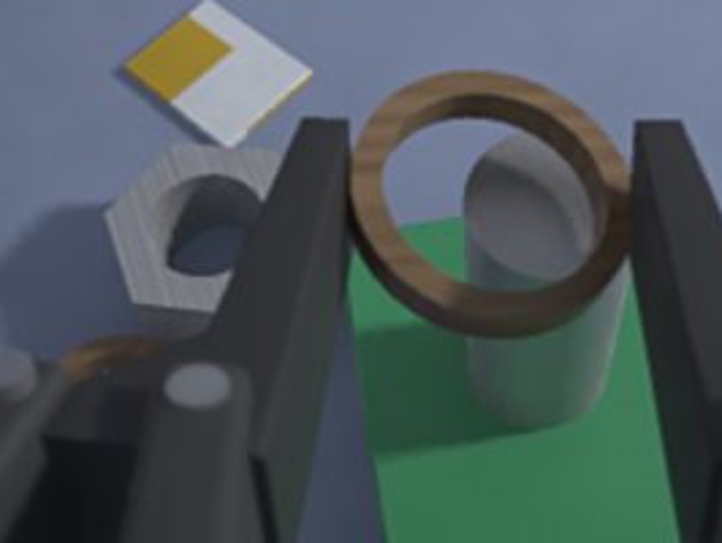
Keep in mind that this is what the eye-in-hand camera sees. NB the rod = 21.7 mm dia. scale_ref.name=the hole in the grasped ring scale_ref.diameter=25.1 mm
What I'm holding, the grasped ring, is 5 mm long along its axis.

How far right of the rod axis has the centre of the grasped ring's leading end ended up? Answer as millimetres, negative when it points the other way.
-8

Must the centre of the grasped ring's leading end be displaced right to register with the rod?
Yes

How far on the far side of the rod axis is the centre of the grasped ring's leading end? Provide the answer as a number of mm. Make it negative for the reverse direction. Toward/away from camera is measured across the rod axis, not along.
-6

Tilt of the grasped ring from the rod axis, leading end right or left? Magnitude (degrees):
Left, 13.6 degrees

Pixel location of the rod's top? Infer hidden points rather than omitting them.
(553, 199)

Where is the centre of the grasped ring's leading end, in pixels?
(486, 210)

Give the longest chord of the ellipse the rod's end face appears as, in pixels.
181 px

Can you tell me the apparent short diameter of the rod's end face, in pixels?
151 px

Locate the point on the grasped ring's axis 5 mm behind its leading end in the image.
(497, 187)

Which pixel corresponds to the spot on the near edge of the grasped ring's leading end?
(477, 339)

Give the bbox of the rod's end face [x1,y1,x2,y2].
[463, 127, 643, 279]

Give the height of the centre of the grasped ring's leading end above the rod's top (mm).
6 mm

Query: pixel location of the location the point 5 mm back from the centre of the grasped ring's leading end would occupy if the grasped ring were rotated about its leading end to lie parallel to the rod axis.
(486, 186)

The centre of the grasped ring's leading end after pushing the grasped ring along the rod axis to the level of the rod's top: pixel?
(486, 239)

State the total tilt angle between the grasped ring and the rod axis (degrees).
13.6 degrees
